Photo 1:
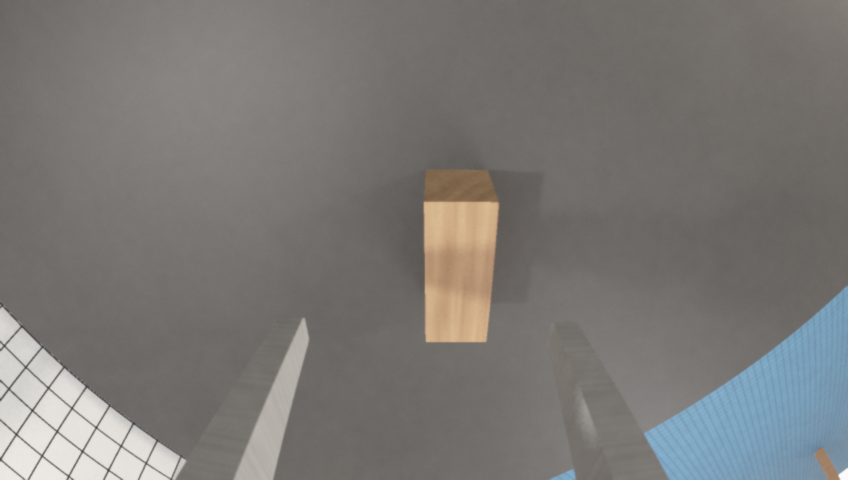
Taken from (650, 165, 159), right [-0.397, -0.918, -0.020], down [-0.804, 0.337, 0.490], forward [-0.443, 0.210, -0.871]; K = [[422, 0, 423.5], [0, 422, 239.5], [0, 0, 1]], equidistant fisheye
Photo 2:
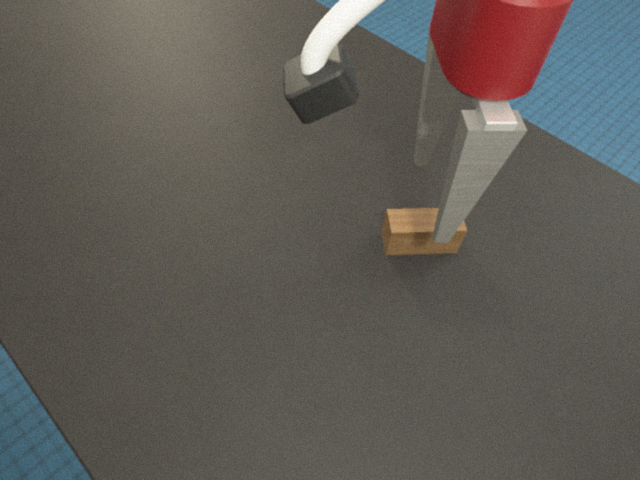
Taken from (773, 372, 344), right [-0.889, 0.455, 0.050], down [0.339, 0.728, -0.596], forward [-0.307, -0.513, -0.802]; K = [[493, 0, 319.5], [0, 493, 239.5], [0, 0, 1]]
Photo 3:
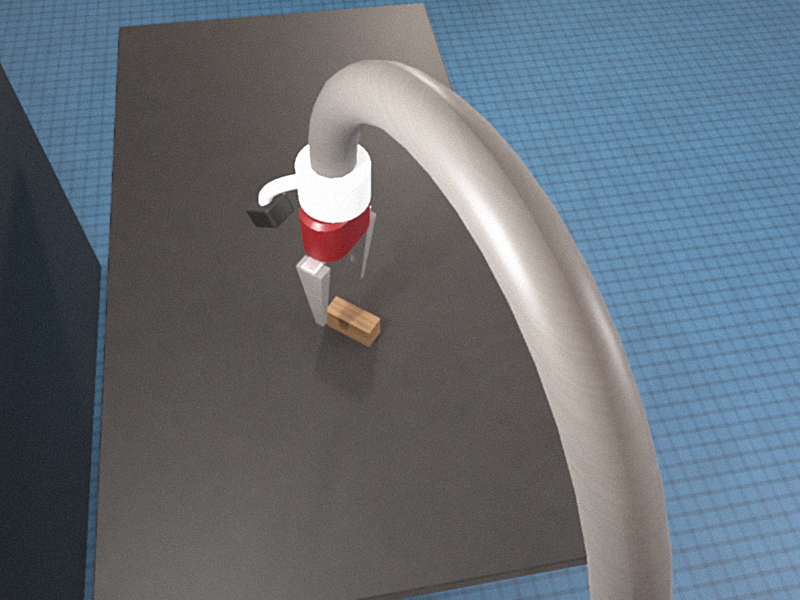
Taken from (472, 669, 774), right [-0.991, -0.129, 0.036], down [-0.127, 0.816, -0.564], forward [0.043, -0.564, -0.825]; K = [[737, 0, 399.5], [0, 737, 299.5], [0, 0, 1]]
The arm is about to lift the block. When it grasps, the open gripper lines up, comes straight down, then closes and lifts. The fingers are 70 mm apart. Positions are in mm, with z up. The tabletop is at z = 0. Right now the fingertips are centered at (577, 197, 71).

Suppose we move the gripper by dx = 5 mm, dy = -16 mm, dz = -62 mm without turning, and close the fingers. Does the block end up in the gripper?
Yes

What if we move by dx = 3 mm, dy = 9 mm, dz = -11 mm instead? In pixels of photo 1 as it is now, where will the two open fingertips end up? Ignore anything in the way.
(287, 306) and (512, 312)

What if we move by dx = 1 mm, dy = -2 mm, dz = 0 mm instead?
(311, 322) and (556, 325)

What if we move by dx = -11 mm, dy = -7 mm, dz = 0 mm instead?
(346, 346) and (579, 347)
